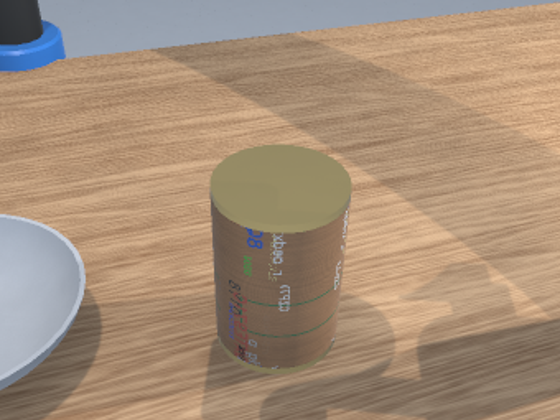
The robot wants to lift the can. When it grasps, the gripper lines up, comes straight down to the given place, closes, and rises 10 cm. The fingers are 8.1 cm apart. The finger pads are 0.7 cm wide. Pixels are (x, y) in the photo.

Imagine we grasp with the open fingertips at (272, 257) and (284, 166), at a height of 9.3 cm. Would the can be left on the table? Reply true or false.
false
